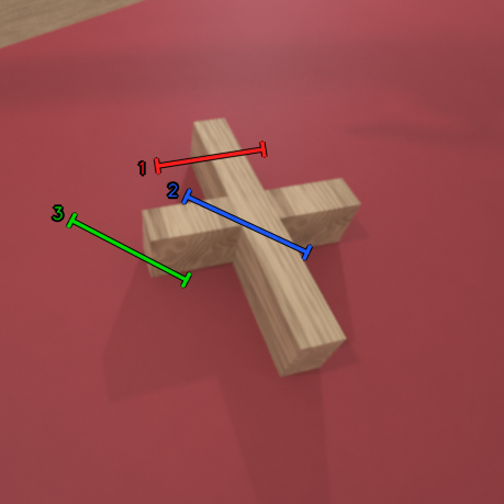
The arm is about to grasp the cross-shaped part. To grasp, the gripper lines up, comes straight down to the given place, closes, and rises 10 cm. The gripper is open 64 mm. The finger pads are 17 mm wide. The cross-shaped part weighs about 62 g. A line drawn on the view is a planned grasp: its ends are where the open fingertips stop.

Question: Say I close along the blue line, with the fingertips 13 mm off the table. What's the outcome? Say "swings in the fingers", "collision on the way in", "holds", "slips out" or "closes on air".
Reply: holds
